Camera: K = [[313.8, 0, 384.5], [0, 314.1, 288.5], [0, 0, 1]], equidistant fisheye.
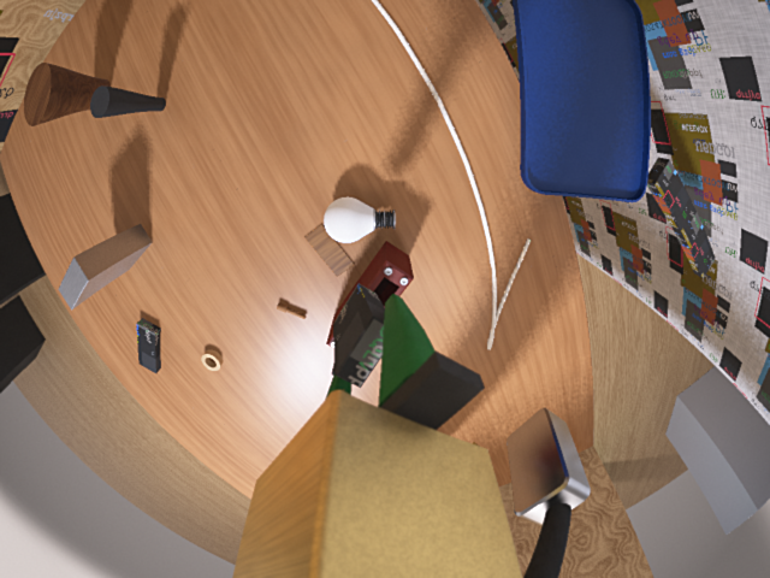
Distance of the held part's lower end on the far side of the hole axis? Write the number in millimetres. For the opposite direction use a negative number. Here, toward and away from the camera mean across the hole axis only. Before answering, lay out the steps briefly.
Tip at [354, 308], hole at [380, 297]
Gap along the axis ≈ 34.6 mm
Pushed straight in, it lands at [358, 285]
Its miss has a component of 9.8 px nearer to the camera
Scale that way ≈ 1.2 px/mm
Offset = 9.8 / 1.2 = 8.2 mm
So: -8.2

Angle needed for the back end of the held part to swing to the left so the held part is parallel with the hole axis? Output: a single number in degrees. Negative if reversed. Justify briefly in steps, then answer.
Tip at [354, 308]
50 mm back along its center line: [361, 334]
If it were straight, that would be at [346, 355]
The difference has a component of 13.3 px to the right
At about 1.99 px/mm, that's 13.3 / 1.99 = 6.7 mm
Its back end leans asin(6.7 / 50) = 8° that way, so its tip points to the left
So: +8

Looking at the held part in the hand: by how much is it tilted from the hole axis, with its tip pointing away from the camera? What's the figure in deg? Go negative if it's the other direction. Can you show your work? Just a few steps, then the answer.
Tip at [354, 308]
50 mm back along its center line: [361, 334]
If it were straight, that would be at [346, 355]
The difference has a component of 20.7 px nearer to the camera
At about 1.6 px/mm, that's 20.7 / 1.6 = 12.9 mm
Its back end leans asin(12.9 / 50) = 15° that way, so its tip points further from the camera
So: +15

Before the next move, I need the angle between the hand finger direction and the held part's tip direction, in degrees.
17

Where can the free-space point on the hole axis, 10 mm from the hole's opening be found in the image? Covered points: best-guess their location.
[379, 304]

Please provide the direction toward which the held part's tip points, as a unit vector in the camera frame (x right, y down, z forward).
[-0.16, -0.20, 0.97]

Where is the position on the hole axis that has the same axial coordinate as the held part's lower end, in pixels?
[379, 321]
